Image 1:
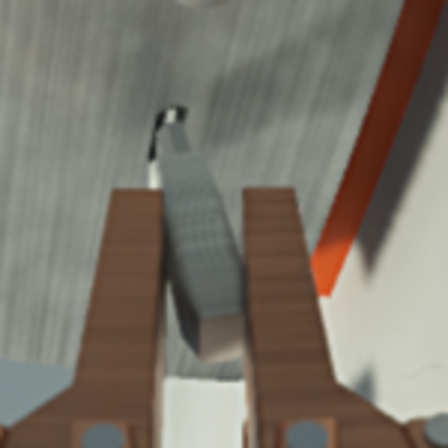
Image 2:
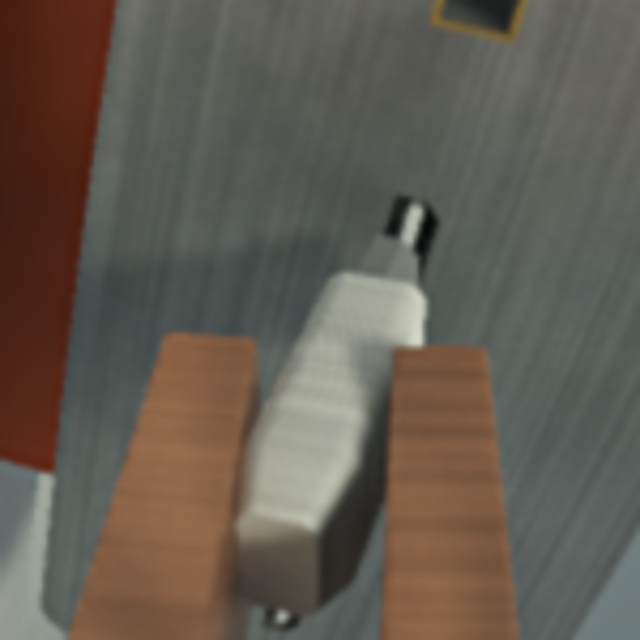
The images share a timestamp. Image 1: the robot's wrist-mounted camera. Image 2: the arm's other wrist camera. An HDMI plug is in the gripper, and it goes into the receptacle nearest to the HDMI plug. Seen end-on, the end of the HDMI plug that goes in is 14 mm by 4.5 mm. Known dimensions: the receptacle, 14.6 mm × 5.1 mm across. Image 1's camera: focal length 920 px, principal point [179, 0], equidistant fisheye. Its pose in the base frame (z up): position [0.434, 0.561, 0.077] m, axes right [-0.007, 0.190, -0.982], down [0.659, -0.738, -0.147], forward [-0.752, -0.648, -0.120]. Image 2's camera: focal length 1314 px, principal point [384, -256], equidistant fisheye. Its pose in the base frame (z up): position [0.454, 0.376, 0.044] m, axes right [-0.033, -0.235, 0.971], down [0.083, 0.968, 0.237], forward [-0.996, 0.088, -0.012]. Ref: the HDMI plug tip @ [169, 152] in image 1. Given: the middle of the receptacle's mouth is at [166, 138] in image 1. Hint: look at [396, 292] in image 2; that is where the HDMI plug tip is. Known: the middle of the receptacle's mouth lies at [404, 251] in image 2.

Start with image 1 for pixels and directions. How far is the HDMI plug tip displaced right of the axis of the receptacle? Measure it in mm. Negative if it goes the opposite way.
0
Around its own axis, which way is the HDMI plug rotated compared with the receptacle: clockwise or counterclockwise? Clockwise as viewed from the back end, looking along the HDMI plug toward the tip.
counterclockwise
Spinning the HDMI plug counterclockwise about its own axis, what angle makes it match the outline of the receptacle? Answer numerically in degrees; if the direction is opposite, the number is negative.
-12
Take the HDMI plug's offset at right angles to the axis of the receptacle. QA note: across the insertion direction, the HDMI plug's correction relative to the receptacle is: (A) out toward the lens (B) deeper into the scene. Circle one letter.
B
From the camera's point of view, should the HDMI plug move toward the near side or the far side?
Toward the far side.
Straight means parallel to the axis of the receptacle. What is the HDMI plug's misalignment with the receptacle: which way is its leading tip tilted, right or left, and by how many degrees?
Left, 9 degrees
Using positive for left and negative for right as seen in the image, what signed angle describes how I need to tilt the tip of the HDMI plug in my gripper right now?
-9°
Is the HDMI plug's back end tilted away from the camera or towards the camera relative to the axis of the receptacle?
away
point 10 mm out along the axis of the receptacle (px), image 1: [168, 174]
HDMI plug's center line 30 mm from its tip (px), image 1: [206, 286]
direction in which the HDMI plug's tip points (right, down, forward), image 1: [-0.19, -0.54, 0.82]
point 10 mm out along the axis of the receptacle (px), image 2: [396, 314]
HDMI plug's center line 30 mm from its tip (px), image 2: [313, 486]
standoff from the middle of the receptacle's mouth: 5 mm
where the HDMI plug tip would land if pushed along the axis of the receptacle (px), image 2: [400, 259]
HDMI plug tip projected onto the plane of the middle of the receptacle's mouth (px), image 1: [168, 133]
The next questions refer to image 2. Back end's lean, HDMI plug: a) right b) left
b
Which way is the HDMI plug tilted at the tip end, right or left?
Right
